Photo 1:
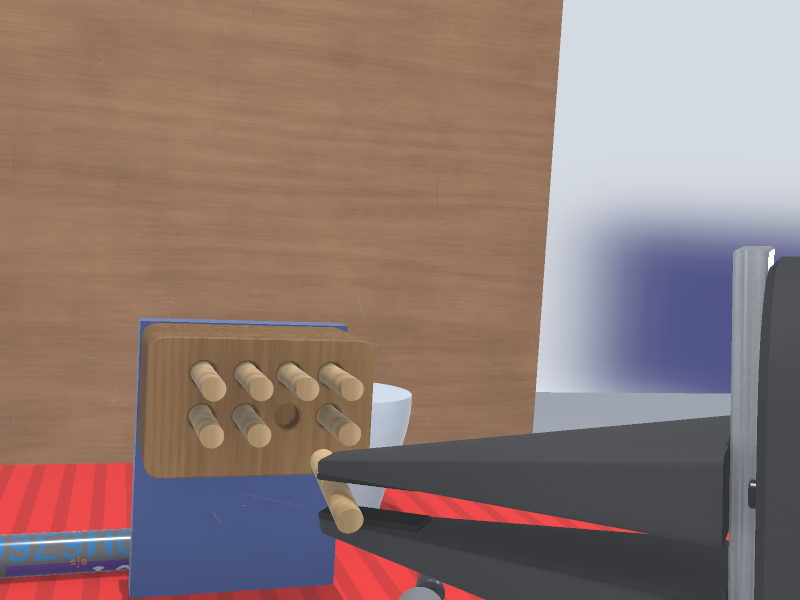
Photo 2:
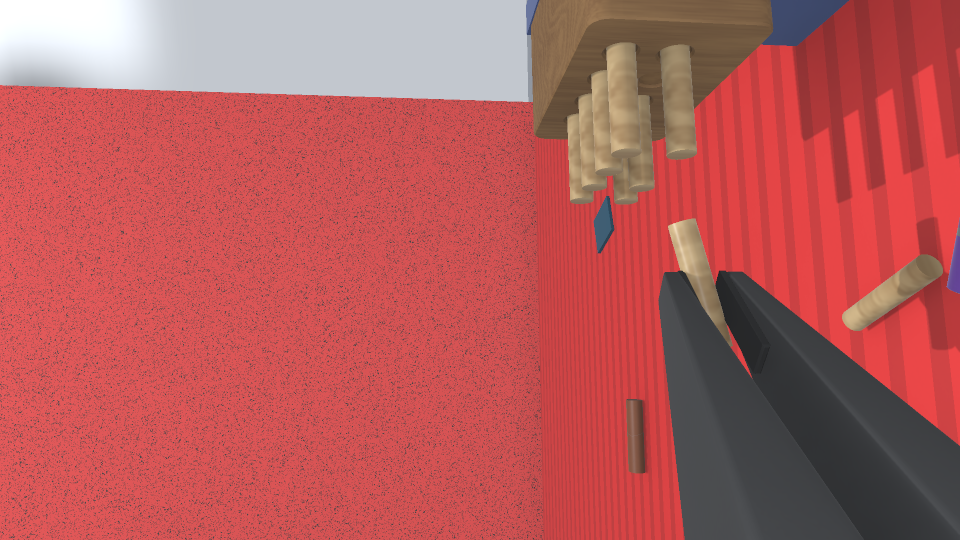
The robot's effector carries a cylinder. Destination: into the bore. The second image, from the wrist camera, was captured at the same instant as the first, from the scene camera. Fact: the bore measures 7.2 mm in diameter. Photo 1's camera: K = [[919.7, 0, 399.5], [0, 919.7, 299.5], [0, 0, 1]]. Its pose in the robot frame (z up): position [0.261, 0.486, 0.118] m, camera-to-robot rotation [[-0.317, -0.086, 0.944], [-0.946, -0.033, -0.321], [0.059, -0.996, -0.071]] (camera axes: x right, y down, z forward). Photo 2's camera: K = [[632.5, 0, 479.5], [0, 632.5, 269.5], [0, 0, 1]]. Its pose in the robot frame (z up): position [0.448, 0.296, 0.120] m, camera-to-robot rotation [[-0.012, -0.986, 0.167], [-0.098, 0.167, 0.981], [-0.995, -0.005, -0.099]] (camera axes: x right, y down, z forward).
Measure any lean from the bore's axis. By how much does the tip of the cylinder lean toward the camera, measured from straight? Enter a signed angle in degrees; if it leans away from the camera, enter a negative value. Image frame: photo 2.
5°

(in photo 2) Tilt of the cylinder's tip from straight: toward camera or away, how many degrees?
Toward, 5°

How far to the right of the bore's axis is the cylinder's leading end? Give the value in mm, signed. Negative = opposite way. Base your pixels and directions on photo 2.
4.0

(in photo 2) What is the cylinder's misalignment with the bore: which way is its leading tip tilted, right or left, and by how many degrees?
Left, 12 degrees

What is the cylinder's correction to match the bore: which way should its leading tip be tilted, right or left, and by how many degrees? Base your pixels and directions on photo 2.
Right, 12 degrees
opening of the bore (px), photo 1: (287, 417)
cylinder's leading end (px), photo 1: (321, 460)
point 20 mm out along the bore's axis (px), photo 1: (303, 432)
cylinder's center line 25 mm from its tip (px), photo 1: (345, 511)
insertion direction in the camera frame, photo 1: [-0.32, -0.09, 0.94]
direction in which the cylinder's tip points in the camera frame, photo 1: [-0.29, -0.31, 0.91]
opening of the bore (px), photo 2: (654, 80)
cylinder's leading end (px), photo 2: (681, 222)
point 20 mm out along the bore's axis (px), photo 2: (659, 160)
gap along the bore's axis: 35.1 mm
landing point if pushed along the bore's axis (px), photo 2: (671, 77)
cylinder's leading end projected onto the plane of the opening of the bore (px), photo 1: (292, 429)

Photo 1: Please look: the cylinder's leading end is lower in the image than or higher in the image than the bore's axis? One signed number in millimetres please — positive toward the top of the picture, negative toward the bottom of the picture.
-3.7

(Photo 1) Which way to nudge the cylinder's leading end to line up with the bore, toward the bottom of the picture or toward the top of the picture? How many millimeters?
up, 3.7 mm
